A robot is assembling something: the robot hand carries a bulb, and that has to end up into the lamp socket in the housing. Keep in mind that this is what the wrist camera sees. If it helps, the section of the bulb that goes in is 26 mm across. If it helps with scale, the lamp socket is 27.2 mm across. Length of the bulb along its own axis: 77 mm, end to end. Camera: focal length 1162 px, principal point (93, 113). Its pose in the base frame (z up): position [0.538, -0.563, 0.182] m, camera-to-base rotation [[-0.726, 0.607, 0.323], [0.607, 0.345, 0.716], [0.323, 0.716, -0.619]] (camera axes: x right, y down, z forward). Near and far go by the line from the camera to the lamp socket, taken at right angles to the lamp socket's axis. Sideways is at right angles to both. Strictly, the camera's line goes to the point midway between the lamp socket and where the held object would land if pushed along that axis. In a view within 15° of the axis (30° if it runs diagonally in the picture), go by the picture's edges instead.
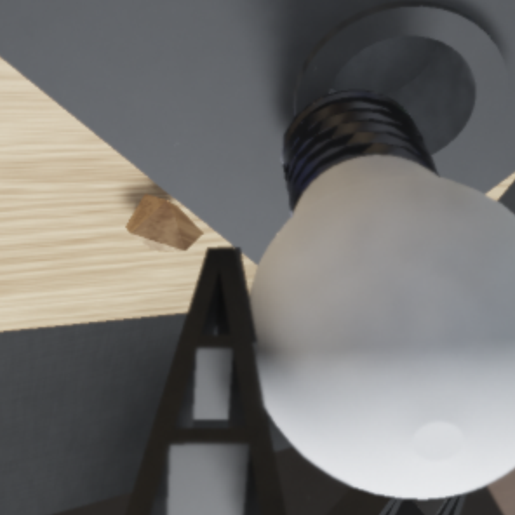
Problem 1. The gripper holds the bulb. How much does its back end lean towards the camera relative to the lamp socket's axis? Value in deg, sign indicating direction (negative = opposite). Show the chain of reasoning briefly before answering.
If it were straight, the bulb would be seen about 34° from end-on
It's seen about 30° from end-on
Its back end leans 34 - 30 = 4° towards the camera, so its leading end points away from the camera
So: 4
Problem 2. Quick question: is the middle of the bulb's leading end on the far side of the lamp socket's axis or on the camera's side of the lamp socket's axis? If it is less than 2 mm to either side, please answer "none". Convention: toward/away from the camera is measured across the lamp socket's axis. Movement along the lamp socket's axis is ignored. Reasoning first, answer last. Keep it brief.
Leading end at (350, 149), lamp socket at (401, 102)
Gap along the axis ≈ 4.0 mm
Pushed straight in, it lands at (346, 137)
Its miss has a component of 13.7 px away from the camera
Scale that way ≈ 4.55 px/mm
Offset = 13.7 / 4.55 = 3.0 mm
So: far side
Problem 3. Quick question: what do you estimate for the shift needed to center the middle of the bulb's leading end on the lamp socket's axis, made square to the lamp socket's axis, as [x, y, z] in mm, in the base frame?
[-12.0, 0.6, 0.6]
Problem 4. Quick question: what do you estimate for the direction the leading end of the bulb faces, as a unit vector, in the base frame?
[-0.02, 0.52, -0.86]
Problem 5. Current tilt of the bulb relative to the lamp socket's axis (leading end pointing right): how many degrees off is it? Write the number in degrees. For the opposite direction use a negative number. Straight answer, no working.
1
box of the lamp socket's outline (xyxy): [327, 36, 476, 164]
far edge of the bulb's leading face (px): (371, 199)
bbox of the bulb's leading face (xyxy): [285, 91, 415, 203]
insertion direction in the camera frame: [0.00, -0.50, 0.86]
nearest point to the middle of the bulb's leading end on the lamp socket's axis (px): (406, 113)
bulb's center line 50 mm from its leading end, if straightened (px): (414, 330)
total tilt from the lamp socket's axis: 5°
